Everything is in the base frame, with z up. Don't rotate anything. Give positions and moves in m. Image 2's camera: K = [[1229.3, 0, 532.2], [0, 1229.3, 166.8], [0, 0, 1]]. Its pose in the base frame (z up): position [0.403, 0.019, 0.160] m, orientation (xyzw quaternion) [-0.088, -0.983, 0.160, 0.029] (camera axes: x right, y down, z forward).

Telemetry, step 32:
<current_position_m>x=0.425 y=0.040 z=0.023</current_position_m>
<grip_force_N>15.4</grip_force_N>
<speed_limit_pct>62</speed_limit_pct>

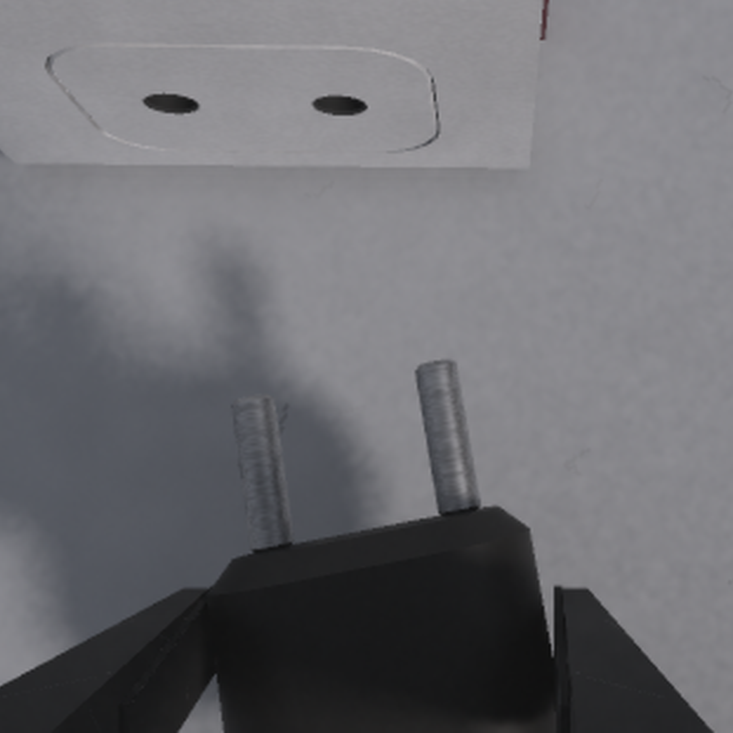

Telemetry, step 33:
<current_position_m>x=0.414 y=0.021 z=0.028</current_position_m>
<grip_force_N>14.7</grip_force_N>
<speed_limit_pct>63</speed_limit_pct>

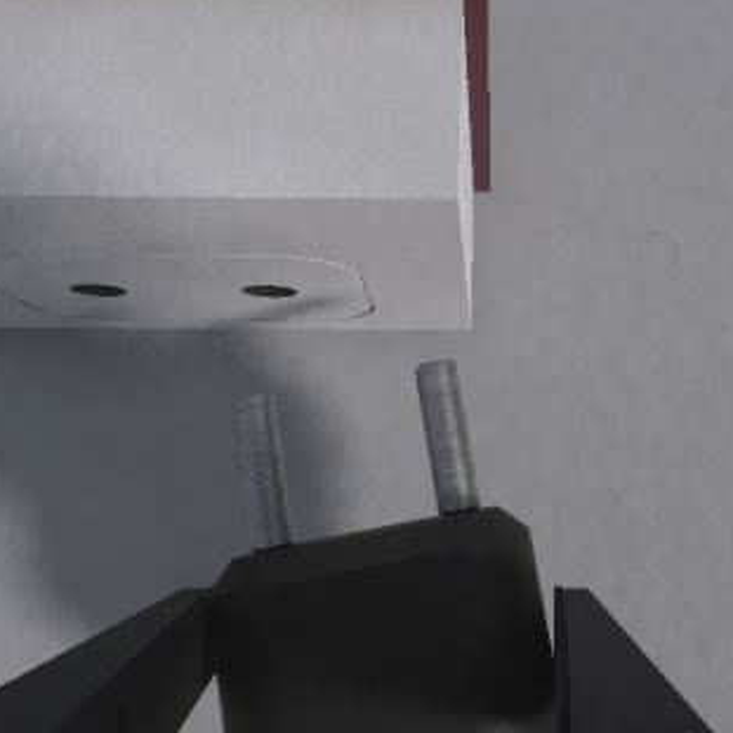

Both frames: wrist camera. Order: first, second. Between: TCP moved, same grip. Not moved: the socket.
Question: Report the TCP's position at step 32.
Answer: x=0.425 y=0.040 z=0.023
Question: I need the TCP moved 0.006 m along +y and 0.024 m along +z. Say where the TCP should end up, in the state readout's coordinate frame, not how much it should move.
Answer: x=0.414 y=0.027 z=0.052
